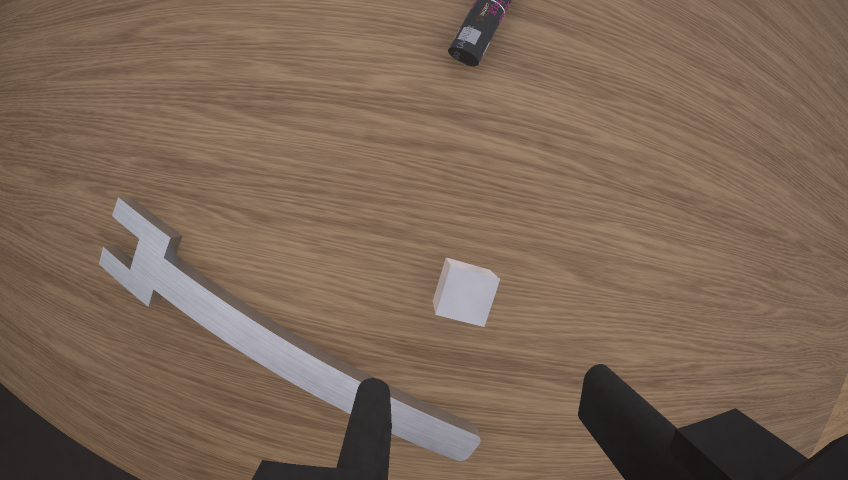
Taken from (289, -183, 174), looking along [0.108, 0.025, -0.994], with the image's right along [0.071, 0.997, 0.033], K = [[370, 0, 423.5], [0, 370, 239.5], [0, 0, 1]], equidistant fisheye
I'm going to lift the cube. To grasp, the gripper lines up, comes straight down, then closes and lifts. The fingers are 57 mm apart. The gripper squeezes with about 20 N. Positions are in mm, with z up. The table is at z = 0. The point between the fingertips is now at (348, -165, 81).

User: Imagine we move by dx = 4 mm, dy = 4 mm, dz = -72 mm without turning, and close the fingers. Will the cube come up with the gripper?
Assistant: No
